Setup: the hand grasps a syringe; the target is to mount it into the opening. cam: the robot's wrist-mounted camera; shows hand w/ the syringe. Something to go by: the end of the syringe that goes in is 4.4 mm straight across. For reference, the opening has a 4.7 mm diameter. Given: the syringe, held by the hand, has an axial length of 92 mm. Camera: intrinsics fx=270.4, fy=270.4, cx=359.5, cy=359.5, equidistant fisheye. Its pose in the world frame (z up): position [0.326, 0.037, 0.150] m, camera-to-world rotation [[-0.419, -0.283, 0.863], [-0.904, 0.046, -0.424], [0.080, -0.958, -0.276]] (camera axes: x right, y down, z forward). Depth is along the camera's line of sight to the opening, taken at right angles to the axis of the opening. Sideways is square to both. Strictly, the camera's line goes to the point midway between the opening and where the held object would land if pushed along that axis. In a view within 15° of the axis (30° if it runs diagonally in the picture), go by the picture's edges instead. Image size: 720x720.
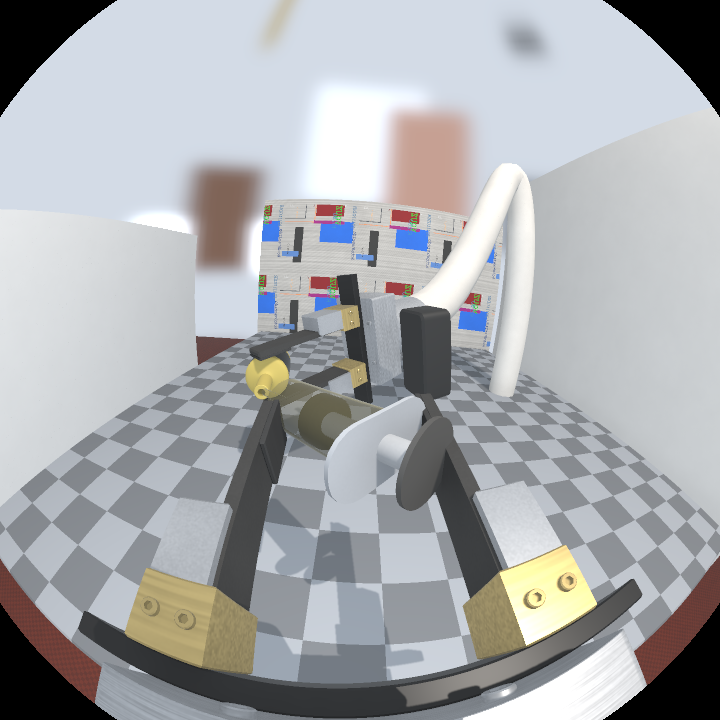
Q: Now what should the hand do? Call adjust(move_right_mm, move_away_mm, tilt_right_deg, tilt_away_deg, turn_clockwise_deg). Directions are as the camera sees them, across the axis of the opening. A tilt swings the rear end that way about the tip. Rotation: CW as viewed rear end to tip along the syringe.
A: adjust(-1.6, 11.5, -29, 19, 0)
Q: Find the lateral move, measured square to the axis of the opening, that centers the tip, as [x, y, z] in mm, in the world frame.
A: [0.9, 5.4, -10.3]
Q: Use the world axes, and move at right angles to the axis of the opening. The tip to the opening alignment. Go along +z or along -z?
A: -z
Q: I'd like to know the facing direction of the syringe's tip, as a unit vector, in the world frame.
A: [0.93, 0.35, -0.12]
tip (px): (264, 391)
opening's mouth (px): (261, 392)
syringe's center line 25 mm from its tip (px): (290, 404)
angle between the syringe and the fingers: 44 degrees
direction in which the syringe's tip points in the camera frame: [-0.72, -0.13, 0.68]
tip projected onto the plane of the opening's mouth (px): (269, 376)
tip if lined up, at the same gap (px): (255, 410)
